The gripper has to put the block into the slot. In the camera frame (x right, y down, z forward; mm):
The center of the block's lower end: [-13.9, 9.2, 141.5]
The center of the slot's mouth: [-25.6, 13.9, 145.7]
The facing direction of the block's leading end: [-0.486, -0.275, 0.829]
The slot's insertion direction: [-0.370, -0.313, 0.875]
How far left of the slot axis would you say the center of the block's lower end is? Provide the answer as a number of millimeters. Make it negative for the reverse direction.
-10

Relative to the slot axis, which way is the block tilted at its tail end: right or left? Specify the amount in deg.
right, 7°

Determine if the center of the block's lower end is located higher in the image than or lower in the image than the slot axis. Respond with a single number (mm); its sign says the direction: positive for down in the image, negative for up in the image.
-6

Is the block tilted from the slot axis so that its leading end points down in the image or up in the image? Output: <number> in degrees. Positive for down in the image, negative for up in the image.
1
